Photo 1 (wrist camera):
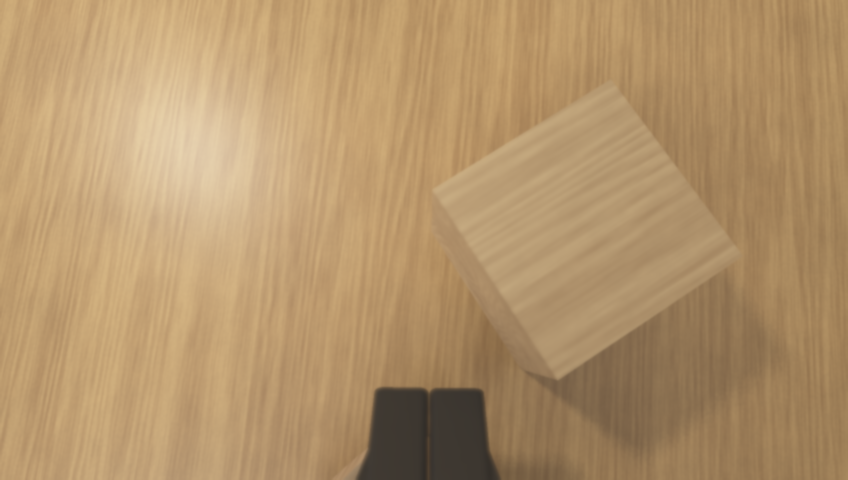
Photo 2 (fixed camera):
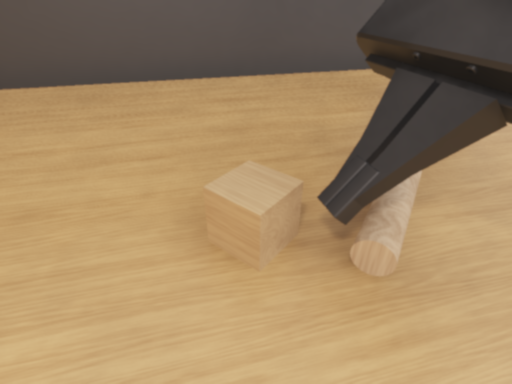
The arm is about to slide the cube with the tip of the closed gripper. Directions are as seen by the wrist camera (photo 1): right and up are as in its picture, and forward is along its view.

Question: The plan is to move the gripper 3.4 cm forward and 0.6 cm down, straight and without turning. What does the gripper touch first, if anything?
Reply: The rod
